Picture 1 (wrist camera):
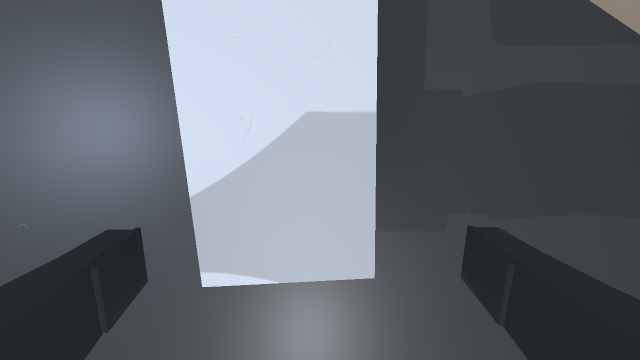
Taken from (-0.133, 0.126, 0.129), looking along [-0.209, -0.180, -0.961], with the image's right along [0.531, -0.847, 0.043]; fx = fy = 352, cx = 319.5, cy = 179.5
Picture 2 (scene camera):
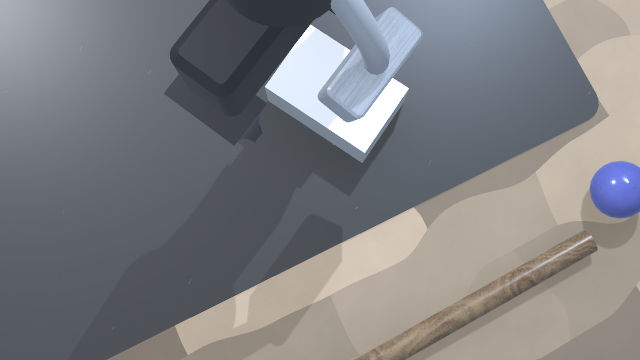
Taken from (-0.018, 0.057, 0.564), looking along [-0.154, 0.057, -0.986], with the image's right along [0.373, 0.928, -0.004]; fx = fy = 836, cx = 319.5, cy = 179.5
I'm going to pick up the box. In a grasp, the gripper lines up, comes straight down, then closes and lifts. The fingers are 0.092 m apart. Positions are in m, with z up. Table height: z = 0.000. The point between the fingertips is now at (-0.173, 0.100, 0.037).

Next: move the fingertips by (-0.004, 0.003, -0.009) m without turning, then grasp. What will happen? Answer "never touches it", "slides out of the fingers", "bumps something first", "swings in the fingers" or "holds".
holds

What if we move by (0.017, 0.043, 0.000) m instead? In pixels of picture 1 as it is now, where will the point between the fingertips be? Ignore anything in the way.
(200, 123)
